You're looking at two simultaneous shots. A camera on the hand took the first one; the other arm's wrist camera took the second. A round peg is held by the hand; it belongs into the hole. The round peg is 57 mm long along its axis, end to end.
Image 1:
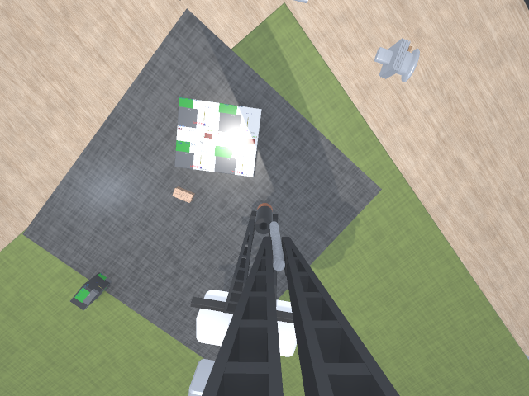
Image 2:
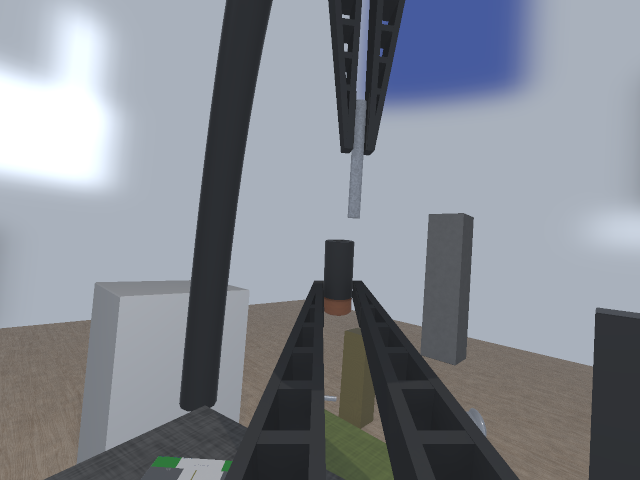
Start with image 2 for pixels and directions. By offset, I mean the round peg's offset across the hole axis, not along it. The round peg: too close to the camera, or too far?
Too far

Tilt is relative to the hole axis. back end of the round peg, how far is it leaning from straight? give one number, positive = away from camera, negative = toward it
+5.2°

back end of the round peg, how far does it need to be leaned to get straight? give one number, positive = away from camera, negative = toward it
-5.2°

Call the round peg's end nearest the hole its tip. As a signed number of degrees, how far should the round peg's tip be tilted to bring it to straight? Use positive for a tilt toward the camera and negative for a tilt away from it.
-5.2°

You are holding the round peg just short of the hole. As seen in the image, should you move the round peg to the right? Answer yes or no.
No

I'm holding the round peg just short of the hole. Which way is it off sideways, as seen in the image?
Right.

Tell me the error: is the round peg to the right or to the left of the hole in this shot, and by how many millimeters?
To the right, 6 millimeters
